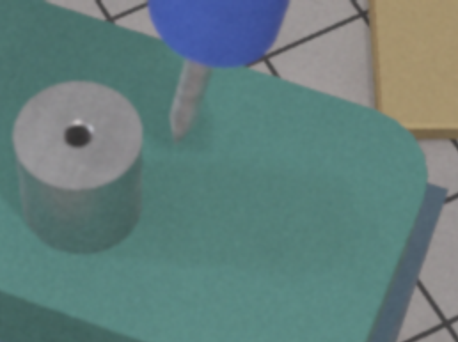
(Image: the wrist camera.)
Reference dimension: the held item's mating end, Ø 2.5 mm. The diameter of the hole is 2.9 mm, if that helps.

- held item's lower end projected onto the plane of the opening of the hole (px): (173, 217)
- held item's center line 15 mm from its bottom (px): (209, 31)

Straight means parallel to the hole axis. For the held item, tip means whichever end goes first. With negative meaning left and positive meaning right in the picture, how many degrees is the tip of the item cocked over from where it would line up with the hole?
-9°

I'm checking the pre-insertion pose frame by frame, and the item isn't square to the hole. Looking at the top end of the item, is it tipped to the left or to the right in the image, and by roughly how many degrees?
To the right, about 9°
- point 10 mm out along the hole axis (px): (73, 67)
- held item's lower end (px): (176, 142)
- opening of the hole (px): (77, 134)
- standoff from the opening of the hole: 11.8 mm

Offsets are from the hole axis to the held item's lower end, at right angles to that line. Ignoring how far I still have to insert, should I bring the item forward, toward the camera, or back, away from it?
I should bring it back.
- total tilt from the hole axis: 9 degrees
